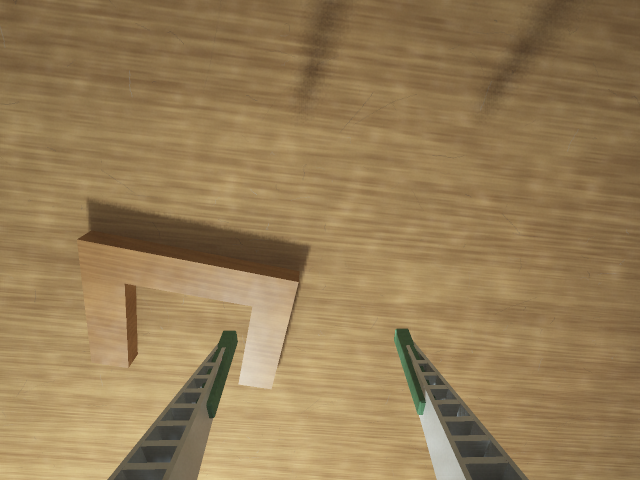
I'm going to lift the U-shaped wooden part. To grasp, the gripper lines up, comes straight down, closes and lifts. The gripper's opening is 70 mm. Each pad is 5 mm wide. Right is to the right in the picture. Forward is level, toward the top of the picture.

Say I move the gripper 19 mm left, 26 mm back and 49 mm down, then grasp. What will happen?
It's held firmly, and lifts cleanly.
